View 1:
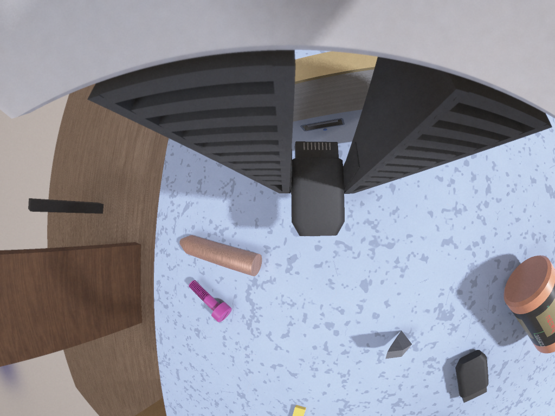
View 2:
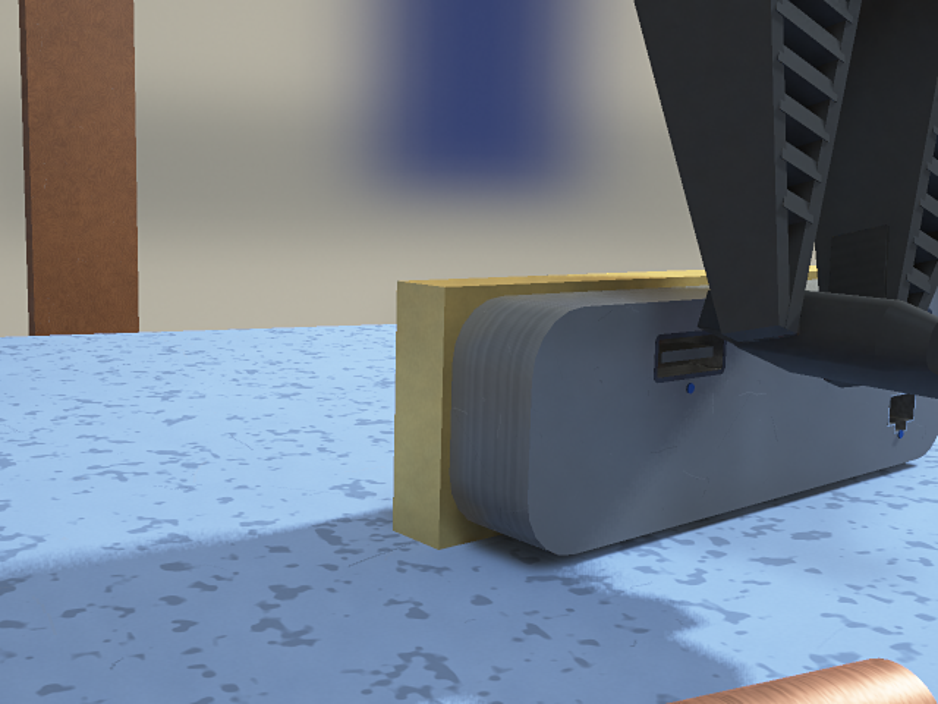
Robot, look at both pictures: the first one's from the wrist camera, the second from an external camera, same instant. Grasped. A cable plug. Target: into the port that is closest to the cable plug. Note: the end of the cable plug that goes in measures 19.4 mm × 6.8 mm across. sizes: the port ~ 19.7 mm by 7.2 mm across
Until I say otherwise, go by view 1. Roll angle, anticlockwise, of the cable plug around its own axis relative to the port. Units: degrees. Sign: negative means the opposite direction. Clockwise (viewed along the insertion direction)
-20
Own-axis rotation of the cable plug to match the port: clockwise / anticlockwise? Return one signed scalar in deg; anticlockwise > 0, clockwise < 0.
20
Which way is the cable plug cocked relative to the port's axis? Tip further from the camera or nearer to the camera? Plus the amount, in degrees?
Nearer, 1°
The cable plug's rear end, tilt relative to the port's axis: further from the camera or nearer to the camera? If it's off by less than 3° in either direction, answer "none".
none
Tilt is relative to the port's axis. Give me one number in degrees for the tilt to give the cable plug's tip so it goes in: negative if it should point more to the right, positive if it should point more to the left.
+4°
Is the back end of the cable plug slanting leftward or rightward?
It slants leftward.
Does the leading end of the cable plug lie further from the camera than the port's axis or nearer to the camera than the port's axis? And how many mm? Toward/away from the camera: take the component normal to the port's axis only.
Nearer, 6.7 mm
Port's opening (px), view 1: (322, 124)
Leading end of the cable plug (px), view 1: (315, 143)
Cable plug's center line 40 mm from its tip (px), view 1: (318, 231)
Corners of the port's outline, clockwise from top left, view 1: (301, 125), (341, 118), (342, 124), (305, 130)
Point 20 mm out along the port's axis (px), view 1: (327, 163)
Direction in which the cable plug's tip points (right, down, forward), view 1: [-0.01, -1.00, 0.04]
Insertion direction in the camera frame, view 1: [-0.08, -0.99, 0.07]
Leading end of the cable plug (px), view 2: (735, 324)
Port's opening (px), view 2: (691, 355)
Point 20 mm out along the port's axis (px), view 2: (782, 369)
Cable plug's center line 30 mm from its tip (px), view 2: (885, 346)
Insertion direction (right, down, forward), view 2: [-0.65, -0.13, 0.75]
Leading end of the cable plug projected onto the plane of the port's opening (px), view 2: (682, 317)
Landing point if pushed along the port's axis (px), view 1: (312, 120)
